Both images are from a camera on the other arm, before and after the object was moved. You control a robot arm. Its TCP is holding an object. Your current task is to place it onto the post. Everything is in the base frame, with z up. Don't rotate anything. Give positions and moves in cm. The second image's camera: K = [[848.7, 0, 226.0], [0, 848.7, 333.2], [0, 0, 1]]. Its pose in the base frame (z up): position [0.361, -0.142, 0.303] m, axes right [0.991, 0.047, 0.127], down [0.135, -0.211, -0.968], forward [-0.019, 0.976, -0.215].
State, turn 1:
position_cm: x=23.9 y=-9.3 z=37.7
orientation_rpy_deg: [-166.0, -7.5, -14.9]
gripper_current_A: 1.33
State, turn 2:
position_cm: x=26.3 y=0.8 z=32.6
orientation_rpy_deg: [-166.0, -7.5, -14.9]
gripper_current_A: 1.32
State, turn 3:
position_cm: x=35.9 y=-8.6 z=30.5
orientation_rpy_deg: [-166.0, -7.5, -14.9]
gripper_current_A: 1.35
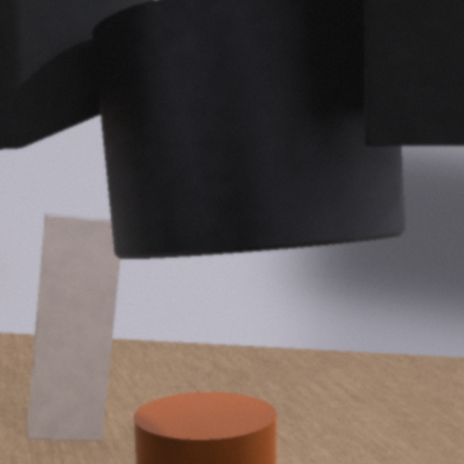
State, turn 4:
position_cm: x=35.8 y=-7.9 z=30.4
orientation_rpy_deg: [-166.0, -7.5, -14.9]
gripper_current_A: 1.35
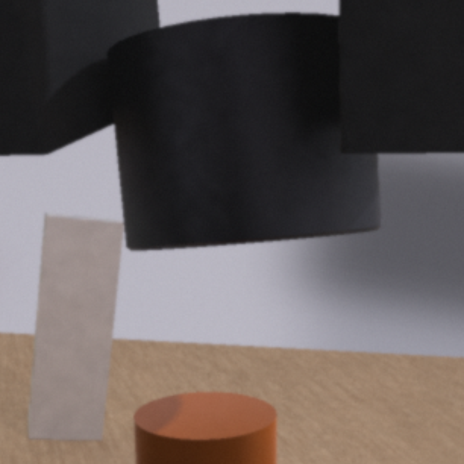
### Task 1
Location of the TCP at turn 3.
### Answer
x=35.9 y=-8.6 z=30.5

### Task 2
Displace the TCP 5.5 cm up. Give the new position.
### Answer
x=35.8 y=-7.9 z=35.9

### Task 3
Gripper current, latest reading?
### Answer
1.35 A
